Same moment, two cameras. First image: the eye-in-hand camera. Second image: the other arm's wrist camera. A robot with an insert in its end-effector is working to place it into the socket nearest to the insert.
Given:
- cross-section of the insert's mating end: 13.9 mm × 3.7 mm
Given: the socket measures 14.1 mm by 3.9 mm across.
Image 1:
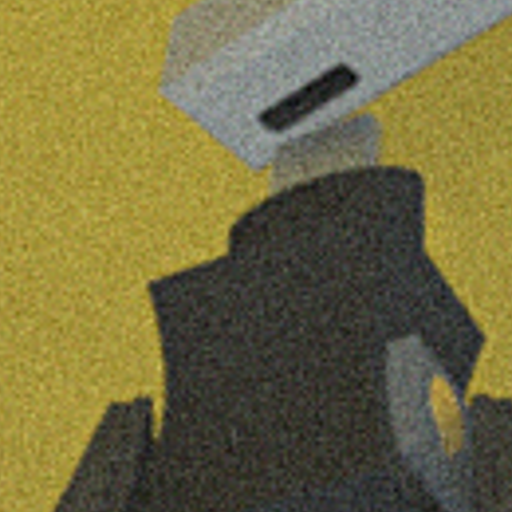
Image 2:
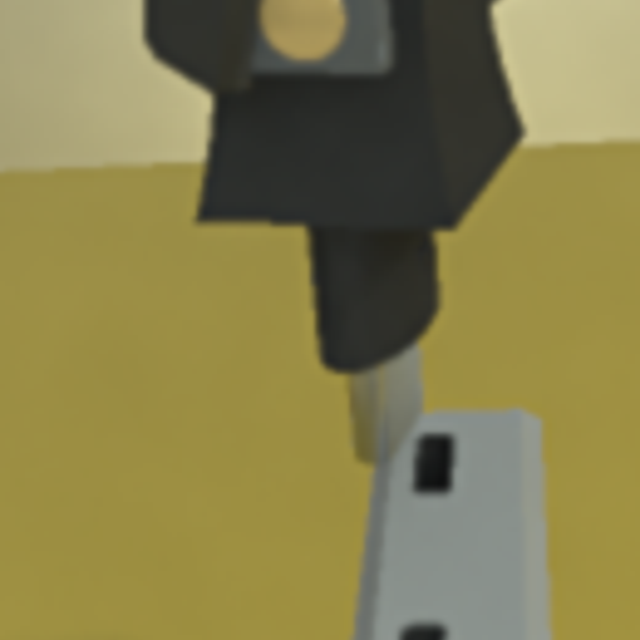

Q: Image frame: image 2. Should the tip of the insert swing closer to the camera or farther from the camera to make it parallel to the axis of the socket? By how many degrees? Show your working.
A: If it were straight, the insert would be seen about 65° from end-on
It's seen about 65° from end-on
Its back end leans 65 - 65 = 0°
Answer: 0°
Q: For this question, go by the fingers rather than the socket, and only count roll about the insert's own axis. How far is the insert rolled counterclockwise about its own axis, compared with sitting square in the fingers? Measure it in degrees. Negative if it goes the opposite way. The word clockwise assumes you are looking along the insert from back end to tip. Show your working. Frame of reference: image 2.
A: Across its tip, its midline runs from (372, 434) to (407, 435)
Square in the fingers, that would run from (376, 430) to (403, 439)
So it's rolled about 26° counterclockwise
Answer: +26
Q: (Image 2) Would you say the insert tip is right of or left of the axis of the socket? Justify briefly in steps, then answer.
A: Tip at (390, 435), socket at (434, 463)
Gap along the axis ≈ 3.0 mm
Pushed straight in, it lands at (391, 462)
Its miss has a component of 42.3 px left
Scale that way ≈ 10.23 px/mm
Offset = 42.3 / 10.23 = 4.1 mm
Answer: Left
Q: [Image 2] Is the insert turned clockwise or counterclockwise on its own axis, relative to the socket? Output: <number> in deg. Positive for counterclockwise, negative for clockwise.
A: -13
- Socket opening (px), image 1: (308, 98)
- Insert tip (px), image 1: (328, 138)
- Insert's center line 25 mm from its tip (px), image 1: (320, 299)
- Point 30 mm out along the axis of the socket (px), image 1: (291, 288)
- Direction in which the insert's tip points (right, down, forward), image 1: [-0.02, -0.65, 0.76]
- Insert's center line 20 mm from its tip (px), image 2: (374, 242)
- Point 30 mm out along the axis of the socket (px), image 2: (419, 170)
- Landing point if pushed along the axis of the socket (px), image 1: (329, 121)
